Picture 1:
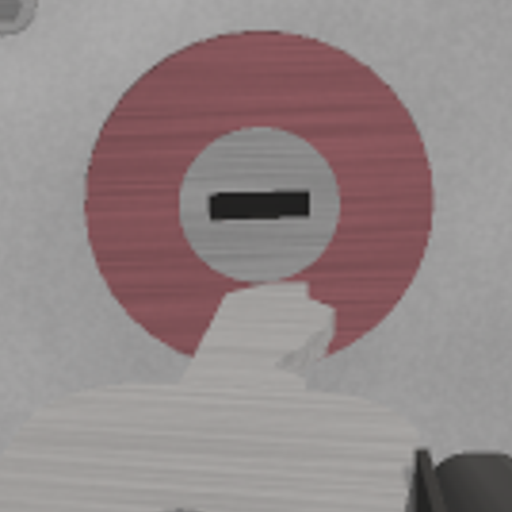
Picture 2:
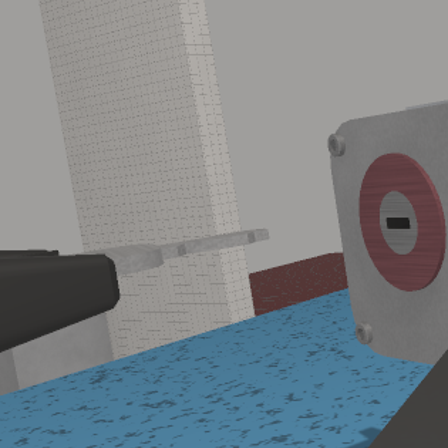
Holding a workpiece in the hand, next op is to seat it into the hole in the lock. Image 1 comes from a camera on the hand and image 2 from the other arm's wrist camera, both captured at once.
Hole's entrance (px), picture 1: [259, 205]
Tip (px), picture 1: [289, 295]
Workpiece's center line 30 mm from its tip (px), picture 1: [215, 463]
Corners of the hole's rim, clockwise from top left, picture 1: [208, 193], [309, 190], [310, 217], [209, 220]
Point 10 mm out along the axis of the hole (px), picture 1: [263, 240]
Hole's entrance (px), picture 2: [398, 223]
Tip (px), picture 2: [267, 233]
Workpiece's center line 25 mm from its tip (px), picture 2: [137, 256]
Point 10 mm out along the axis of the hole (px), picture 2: [361, 230]
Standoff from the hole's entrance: 32.9 mm
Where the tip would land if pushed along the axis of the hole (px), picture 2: [399, 209]
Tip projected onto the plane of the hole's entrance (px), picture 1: [271, 171]

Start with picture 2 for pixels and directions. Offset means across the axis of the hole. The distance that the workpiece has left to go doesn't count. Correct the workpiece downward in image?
Yes

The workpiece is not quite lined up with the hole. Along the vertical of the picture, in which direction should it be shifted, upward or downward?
Downward

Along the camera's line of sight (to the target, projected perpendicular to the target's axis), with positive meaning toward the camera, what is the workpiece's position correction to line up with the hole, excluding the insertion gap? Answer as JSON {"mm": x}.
{"mm": -1.4}

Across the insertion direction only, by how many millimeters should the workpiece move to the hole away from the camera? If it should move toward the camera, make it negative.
+1.4 mm

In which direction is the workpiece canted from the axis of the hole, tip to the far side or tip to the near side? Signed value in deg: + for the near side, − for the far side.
+12

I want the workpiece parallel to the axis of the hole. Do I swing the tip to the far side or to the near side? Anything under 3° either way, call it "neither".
Far side
